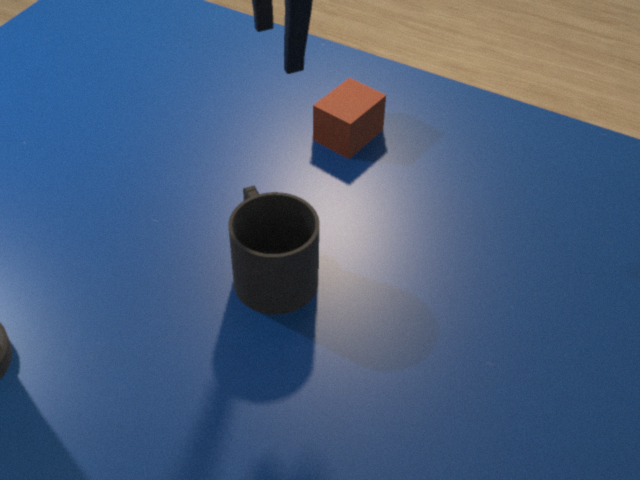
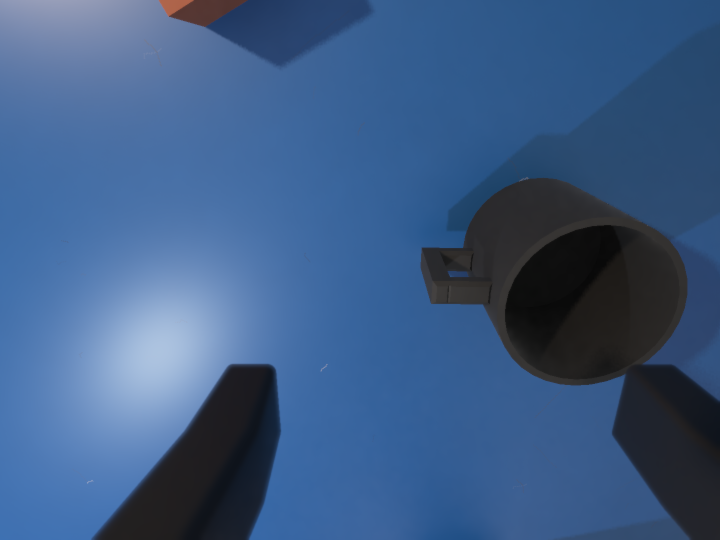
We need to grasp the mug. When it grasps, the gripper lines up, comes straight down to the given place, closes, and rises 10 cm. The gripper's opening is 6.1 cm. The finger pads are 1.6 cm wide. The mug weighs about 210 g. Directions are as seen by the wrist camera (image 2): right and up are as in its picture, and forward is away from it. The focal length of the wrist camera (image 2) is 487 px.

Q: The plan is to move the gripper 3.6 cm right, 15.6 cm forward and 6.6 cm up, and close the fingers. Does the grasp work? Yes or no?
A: No
